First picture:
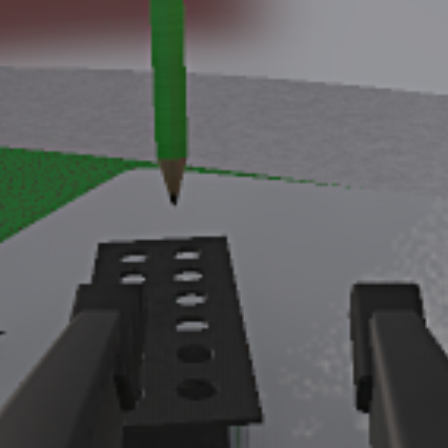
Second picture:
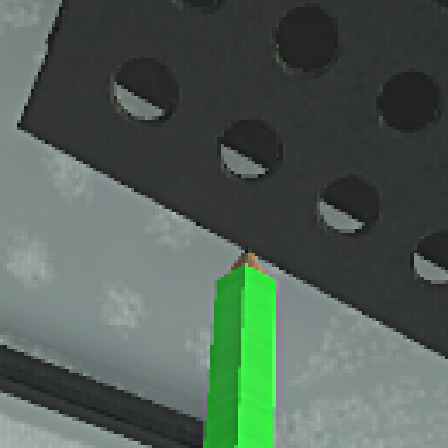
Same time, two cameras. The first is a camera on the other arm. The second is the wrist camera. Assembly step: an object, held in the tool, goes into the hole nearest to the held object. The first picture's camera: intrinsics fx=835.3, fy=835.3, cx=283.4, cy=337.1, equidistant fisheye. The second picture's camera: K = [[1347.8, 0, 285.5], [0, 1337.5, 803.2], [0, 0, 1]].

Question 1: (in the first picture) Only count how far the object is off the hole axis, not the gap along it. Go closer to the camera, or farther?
Farther.
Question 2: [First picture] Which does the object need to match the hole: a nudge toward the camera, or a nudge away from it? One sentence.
It needs a nudge away from the camera.
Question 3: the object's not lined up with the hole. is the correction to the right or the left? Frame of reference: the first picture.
to the right
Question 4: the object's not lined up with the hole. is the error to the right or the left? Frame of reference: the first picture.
to the left
